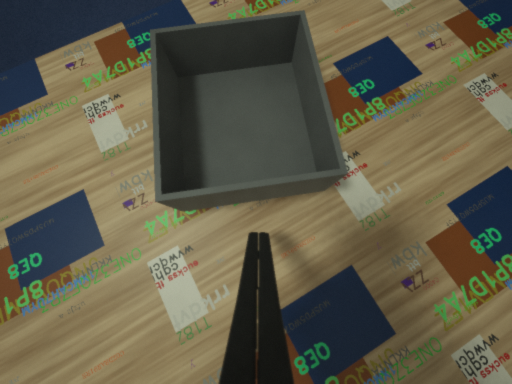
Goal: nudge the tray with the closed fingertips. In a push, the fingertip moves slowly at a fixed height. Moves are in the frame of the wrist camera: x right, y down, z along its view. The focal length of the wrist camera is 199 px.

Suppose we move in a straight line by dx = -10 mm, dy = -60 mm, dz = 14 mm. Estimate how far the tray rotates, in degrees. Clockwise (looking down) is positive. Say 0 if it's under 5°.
0

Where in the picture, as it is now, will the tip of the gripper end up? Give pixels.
(245, 146)

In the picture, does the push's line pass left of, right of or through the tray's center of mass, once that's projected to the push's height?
Through it

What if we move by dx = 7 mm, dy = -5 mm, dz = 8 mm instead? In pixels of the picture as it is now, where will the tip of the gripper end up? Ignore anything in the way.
(268, 225)

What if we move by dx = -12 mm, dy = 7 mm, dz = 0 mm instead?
(239, 246)

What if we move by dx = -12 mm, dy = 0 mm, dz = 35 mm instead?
(243, 226)

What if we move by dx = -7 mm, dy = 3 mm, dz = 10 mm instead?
(248, 236)

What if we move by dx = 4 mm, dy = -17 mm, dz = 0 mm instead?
(264, 208)

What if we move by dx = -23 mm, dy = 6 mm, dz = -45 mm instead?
(203, 274)
